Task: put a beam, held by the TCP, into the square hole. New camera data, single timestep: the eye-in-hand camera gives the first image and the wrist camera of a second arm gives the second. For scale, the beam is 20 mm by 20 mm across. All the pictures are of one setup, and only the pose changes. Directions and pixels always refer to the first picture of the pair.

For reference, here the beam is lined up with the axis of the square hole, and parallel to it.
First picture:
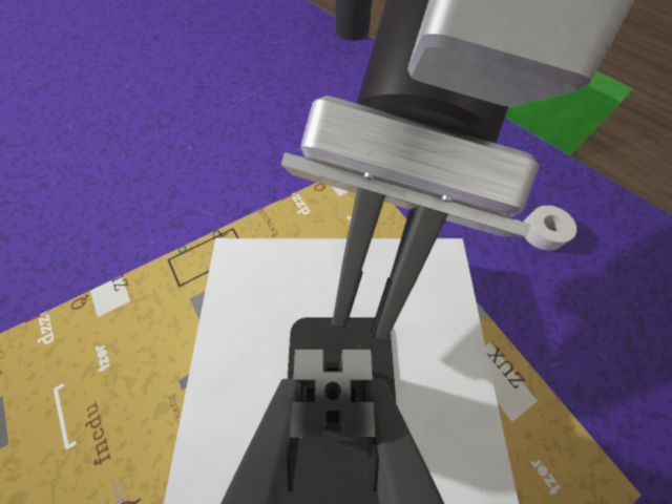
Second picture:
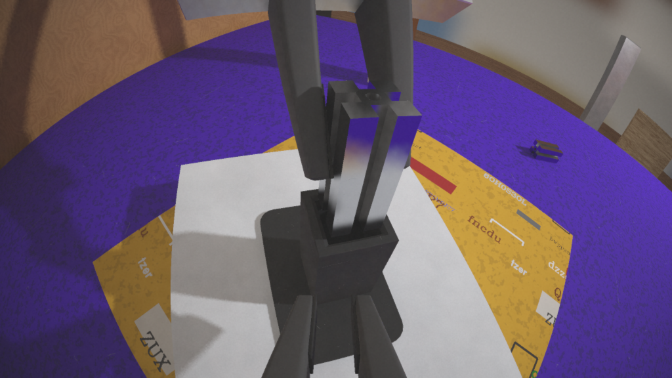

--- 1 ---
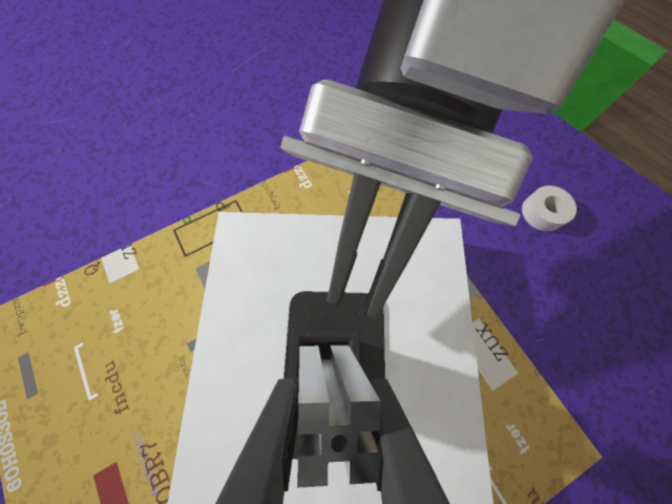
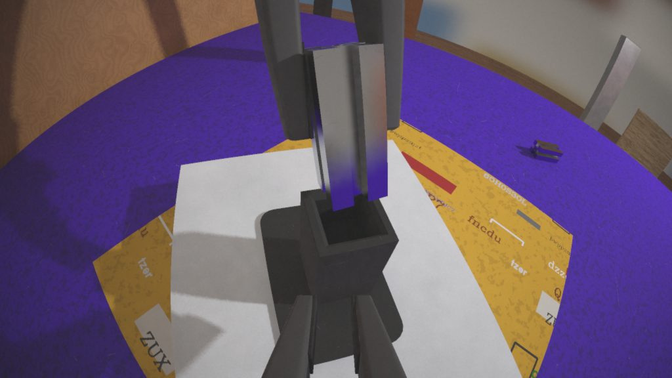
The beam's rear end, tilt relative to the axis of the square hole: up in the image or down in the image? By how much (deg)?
Down, 18°

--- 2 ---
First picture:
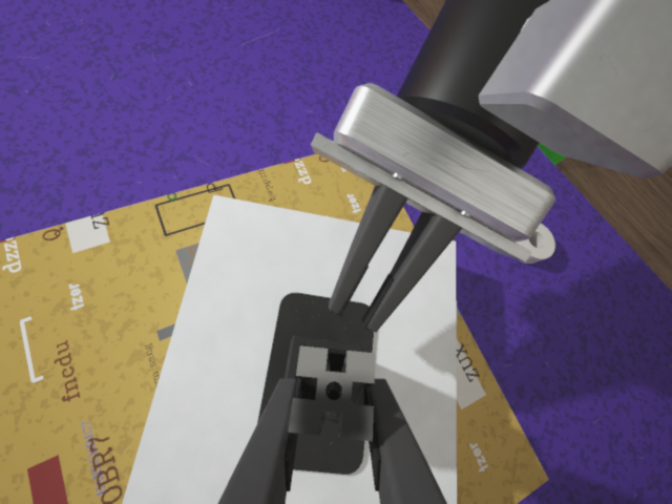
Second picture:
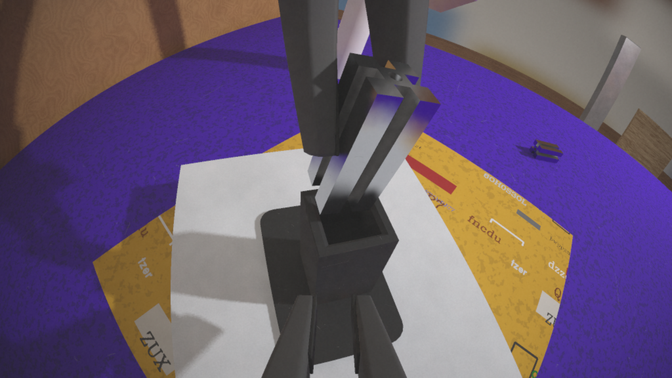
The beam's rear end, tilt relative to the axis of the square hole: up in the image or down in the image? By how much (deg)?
Up, 8°
